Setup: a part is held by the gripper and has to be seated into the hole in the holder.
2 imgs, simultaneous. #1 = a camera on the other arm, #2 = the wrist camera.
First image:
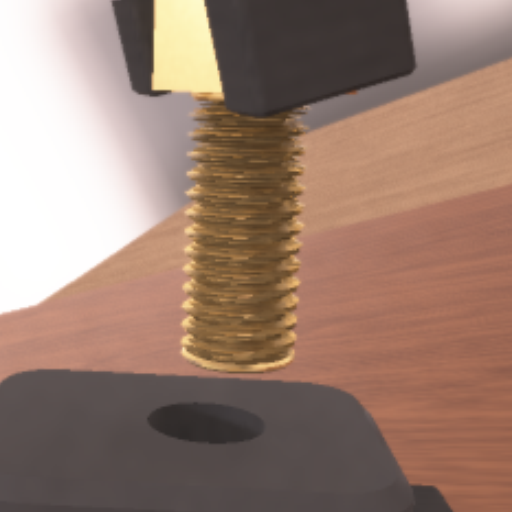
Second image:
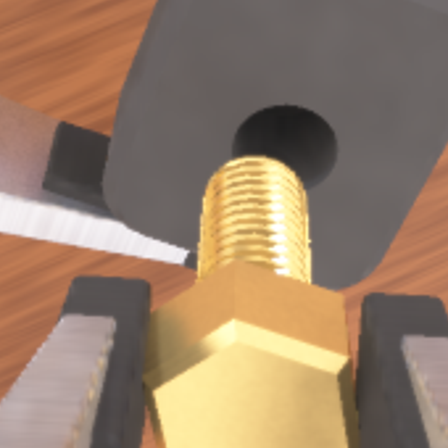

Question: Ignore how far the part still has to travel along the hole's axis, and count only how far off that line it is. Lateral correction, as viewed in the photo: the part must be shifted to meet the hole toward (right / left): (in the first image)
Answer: Left

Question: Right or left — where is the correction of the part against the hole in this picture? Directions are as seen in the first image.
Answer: Left

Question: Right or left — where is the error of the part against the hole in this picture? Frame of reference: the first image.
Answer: Right

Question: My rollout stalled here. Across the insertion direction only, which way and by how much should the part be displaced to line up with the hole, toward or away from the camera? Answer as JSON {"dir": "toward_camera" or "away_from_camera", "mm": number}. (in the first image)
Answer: {"dir": "away_from_camera", "mm": 2.6}

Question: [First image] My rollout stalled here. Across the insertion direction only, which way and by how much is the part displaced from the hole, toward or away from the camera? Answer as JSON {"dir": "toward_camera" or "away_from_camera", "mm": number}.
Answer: {"dir": "toward_camera", "mm": 2.6}

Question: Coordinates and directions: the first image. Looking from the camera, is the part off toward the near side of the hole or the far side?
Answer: Near side
